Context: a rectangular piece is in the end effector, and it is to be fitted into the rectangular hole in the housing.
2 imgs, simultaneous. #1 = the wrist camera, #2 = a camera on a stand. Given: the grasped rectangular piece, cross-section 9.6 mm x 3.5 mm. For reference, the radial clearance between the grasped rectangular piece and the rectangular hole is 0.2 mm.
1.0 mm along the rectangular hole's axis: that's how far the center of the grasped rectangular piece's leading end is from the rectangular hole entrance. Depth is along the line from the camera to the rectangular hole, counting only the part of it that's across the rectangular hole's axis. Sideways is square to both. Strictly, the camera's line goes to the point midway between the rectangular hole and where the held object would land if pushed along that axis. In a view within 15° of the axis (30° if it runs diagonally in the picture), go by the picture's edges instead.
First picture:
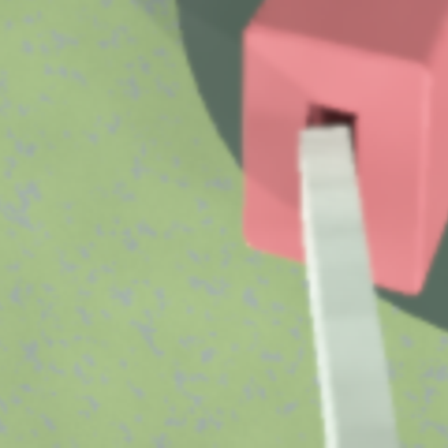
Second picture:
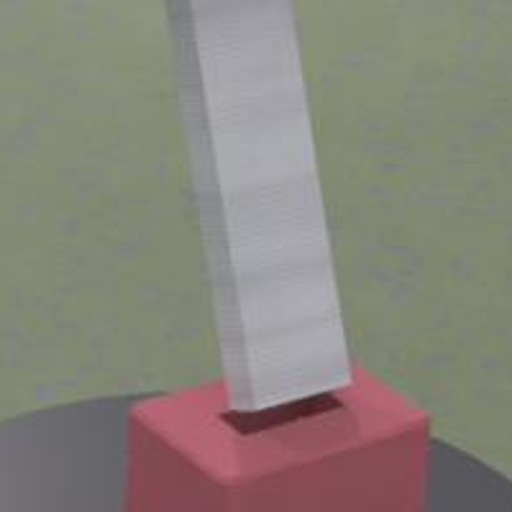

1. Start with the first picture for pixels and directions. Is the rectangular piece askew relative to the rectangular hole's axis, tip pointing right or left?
Left
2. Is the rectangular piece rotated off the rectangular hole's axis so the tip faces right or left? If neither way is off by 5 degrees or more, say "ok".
Left
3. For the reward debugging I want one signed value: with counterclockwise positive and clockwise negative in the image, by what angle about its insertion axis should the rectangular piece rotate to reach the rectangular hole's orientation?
-2°
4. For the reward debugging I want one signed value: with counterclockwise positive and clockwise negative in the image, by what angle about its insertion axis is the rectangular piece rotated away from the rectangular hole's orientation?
2°
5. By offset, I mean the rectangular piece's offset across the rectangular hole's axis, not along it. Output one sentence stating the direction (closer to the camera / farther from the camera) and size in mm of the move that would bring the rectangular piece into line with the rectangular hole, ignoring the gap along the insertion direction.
Move it 0.8 mm closer to the camera.
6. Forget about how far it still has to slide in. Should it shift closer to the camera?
Yes
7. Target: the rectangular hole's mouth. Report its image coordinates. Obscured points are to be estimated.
x=331, y=163
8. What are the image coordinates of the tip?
x=325, y=181
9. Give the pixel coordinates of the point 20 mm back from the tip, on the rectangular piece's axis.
x=355, y=408
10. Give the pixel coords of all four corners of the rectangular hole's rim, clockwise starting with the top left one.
x=307, y=101, x=357, y=113, x=354, y=225, x=305, y=211
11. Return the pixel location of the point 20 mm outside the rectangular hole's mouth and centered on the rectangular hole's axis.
x=229, y=363
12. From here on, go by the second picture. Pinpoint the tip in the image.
x=291, y=396
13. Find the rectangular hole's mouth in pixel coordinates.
x=281, y=410
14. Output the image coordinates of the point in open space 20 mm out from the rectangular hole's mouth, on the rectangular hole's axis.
x=299, y=185
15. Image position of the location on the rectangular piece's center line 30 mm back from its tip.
x=232, y=29
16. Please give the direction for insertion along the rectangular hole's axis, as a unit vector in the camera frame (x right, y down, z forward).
[-0.11, 0.94, 0.33]
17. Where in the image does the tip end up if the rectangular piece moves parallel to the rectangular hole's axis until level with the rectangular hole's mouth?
x=290, y=408
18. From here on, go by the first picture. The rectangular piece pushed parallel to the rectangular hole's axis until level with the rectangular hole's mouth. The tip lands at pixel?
x=330, y=172
